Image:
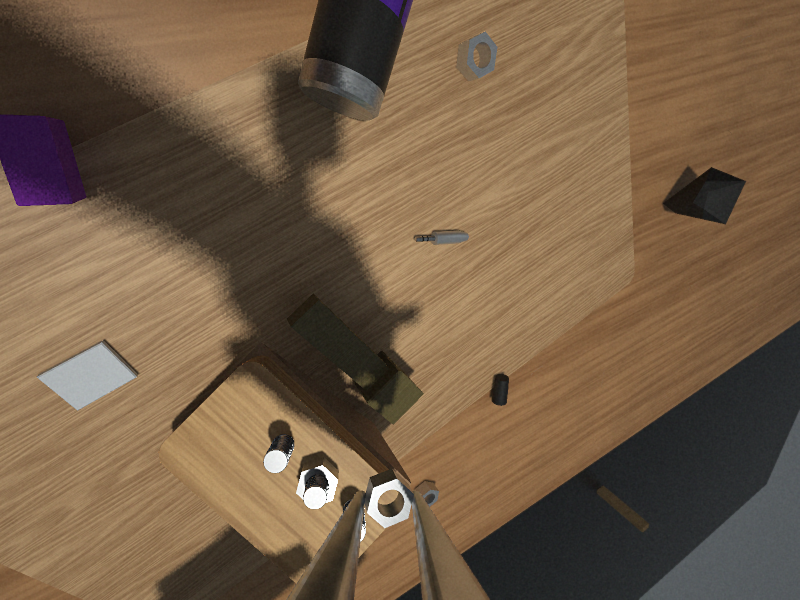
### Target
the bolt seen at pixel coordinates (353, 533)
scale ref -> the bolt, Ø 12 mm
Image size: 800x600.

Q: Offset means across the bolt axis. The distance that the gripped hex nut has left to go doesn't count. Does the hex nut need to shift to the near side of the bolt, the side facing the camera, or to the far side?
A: far
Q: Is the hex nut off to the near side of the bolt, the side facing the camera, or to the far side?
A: near
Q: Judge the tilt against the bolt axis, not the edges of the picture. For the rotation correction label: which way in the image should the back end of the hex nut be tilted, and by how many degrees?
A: Left, 7°
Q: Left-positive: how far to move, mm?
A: 17.0 mm
